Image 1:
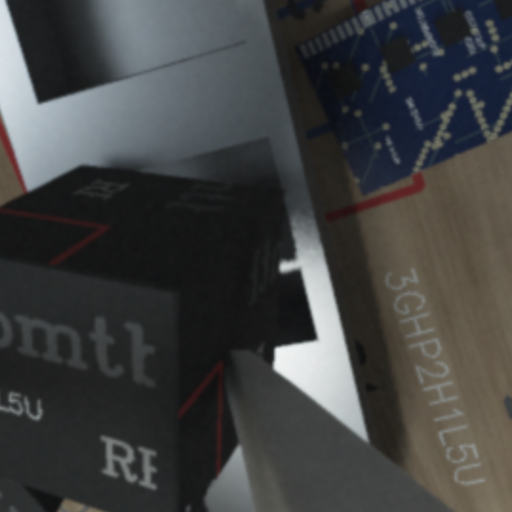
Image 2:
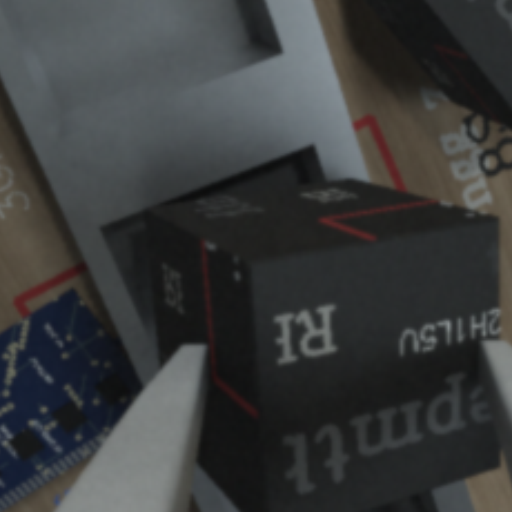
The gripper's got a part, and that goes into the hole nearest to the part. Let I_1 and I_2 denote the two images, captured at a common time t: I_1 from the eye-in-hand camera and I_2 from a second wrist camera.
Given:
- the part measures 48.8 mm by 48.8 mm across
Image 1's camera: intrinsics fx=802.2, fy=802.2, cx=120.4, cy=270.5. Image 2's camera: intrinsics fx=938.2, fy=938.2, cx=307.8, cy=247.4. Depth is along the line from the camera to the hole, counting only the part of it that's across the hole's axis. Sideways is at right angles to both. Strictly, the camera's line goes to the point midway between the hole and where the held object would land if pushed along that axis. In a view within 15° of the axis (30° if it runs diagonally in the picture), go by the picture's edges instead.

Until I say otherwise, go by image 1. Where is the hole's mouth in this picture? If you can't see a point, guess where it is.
[190, 264]
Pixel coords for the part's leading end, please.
[178, 276]
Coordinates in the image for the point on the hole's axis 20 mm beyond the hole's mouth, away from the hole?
[176, 292]
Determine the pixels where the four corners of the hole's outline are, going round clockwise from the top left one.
[64, 189], [268, 136], [319, 341], [122, 375]
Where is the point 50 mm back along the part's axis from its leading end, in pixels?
[64, 378]
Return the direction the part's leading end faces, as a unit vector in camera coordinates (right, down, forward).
[0.47, -0.37, 0.80]
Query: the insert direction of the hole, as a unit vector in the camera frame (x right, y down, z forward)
[0.24, -0.31, 0.92]
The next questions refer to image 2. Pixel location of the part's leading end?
[259, 299]
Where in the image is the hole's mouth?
[246, 283]
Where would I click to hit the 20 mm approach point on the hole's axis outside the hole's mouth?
[261, 317]
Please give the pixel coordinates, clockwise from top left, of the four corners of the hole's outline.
[98, 227], [314, 143], [378, 334], [183, 415]
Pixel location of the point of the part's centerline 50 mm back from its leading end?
[375, 368]
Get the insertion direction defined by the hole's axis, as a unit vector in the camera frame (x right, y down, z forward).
[-0.22, -0.32, 0.92]
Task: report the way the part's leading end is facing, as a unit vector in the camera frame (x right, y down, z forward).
[-0.45, -0.19, 0.87]
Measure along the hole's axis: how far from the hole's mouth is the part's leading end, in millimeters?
10.0 mm
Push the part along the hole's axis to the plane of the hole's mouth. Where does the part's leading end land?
[252, 283]
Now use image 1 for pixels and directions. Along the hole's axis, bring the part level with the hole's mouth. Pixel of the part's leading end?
[185, 263]
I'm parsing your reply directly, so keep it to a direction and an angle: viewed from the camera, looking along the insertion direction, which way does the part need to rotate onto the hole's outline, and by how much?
counterclockwise 17°
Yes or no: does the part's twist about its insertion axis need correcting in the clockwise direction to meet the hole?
No
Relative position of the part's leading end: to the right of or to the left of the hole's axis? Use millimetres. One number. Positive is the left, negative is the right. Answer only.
+1.3
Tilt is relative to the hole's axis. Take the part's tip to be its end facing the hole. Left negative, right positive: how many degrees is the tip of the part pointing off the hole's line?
11°
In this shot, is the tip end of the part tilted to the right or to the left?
It's tilted to the right.
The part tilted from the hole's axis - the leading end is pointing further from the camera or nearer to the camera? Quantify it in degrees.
nearer, 11°
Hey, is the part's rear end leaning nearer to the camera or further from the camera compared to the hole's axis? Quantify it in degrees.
further, 11°
